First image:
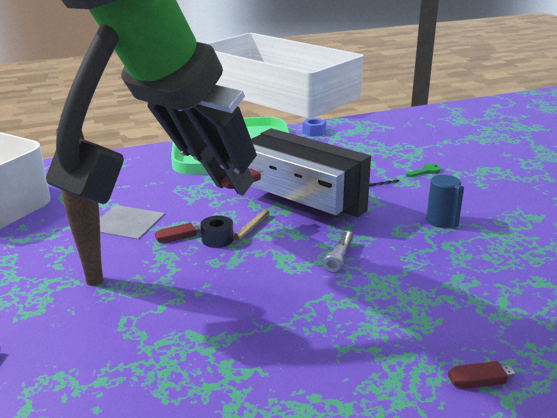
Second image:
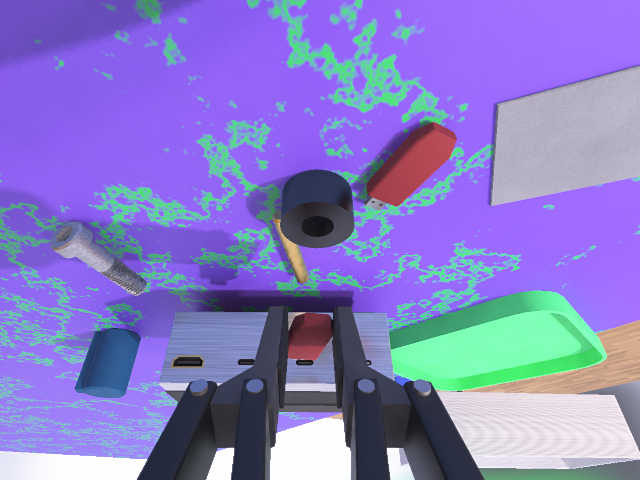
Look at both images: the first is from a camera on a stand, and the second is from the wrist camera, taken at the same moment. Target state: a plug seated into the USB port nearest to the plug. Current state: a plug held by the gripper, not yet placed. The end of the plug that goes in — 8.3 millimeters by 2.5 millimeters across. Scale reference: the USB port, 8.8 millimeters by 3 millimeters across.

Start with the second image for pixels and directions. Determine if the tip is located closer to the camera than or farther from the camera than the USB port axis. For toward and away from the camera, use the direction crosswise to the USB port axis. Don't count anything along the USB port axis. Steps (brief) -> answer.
The second image: tip at (297, 356), USB port at (304, 362)
The first image: tip at (261, 171), USB port at (272, 167)
Let g be the gap along the axis, d the offset away from the second image's camera, and s the offset to the right in the second image
s ≈ -3.4 mm
In the second image it looks 2.5 mm out along the axis: 0.31 g + 0.95 d + 0.03 s = 2.5
In the first image it looks 10.3 mm out along the axis: 0.7 g + 0.37 d + 0.61 s = 10.3
Solving: g = 19.6 mm, d = -3.7 mm
So: Closer
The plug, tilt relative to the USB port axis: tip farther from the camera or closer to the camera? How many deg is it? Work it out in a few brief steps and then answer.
Tip at (297, 356)
30 mm back along its center line: (311, 330)
If it were straight, that would be at (294, 330)
The difference has a component of 1.3 px closer to the camera
At about 2.51 px/mm, that's 1.3 / 2.51 = 0.5 mm
Its rear end leans asin(0.5 / 30) = 1° that way, so its tip points farther from the camera
So: 1° farther
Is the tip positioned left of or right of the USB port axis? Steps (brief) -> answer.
Tip at (297, 356), USB port at (304, 362)
Gap along the axis ≈ 19.7 mm
Pushed straight in, it lands at (298, 370)
Its miss has a component of 6.9 px left
Scale that way ≈ 2.05 px/mm
Offset = 6.9 / 2.05 = 3.4 mm
So: Left
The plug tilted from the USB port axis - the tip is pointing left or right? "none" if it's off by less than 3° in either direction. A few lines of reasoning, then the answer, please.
Tip at (297, 356)
30 mm back along its center line: (311, 330)
If it were straight, that would be at (294, 330)
The difference has a component of 16.5 px right
At about 2.65 px/mm, that's 16.5 / 2.65 = 6.2 mm
Its rear end leans asin(6.2 / 30) = 12° that way, so its tip points left
So: Left
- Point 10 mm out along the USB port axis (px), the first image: (266, 171)
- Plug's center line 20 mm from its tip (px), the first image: (243, 178)
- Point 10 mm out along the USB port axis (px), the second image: (304, 355)
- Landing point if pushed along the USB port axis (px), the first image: (275, 164)
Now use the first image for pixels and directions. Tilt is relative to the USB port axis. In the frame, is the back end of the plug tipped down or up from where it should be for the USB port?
up
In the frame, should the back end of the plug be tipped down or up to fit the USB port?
down
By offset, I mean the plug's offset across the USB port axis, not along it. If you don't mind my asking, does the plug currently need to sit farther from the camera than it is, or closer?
farther
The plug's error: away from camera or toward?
Toward the camera.
